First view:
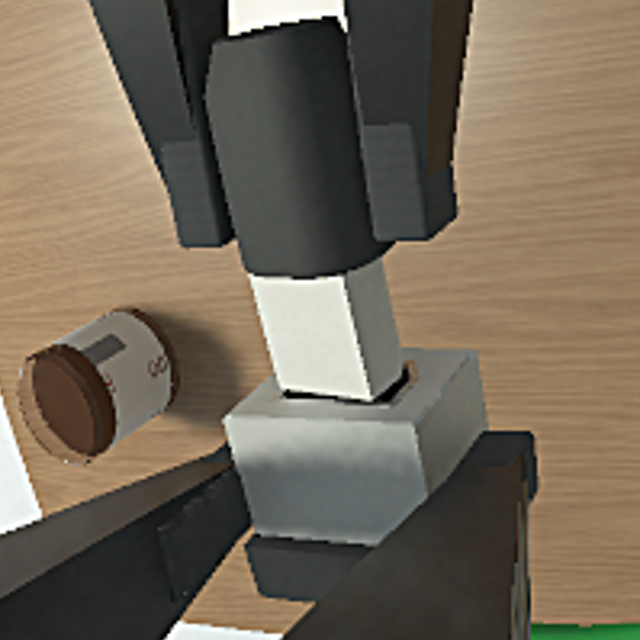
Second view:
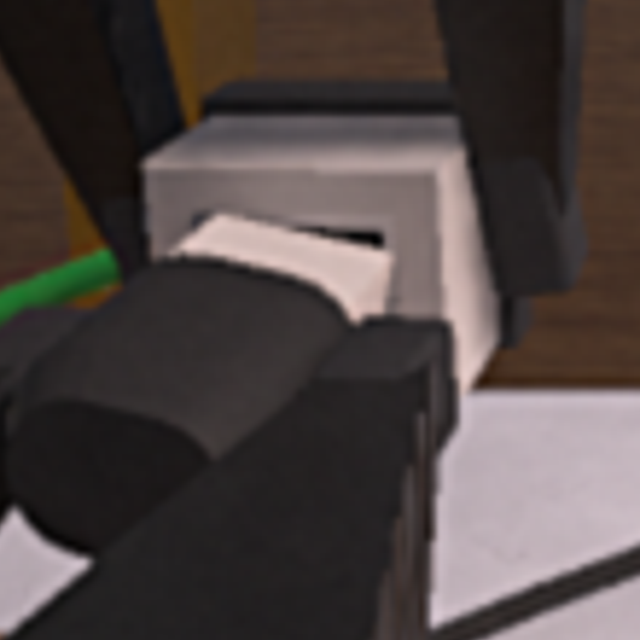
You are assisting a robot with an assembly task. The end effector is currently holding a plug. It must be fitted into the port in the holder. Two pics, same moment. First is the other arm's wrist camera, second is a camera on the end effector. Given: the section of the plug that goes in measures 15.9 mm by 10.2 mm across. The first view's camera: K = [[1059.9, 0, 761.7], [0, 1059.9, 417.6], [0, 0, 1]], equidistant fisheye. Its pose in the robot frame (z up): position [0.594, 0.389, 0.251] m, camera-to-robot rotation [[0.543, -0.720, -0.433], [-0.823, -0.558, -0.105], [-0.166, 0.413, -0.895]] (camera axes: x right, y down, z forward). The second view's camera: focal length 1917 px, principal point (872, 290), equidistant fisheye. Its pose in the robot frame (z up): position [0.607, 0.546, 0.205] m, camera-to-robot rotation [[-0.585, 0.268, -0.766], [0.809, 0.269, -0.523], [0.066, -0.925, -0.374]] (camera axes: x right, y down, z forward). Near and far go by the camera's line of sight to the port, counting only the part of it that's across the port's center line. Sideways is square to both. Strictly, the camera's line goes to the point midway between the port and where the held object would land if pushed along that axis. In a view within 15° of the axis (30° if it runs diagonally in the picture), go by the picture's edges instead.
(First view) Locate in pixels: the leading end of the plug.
(348, 377)

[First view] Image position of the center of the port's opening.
(351, 381)

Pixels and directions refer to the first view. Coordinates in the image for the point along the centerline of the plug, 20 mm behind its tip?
(313, 230)

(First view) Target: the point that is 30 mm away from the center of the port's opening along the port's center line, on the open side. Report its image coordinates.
(311, 153)

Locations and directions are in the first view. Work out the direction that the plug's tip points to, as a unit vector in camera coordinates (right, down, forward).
[0.06, 0.87, 0.49]

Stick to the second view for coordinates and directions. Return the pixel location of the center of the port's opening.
(297, 286)

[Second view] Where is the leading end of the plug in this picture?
(297, 288)

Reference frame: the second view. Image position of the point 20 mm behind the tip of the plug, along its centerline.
(227, 363)

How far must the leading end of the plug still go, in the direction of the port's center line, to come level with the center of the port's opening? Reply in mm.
0.6 mm

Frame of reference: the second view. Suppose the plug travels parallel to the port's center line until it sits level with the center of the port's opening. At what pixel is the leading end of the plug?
(299, 286)

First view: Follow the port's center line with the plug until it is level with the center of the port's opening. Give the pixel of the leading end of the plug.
(349, 381)

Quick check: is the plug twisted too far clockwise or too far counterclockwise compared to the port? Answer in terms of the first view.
clockwise

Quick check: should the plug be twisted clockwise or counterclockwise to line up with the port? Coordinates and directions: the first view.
counterclockwise

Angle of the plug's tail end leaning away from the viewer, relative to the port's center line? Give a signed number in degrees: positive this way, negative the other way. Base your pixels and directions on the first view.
0

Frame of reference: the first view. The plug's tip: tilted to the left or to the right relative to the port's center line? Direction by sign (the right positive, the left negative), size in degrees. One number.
3

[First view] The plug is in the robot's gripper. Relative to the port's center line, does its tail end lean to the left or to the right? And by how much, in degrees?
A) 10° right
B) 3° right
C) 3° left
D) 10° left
C
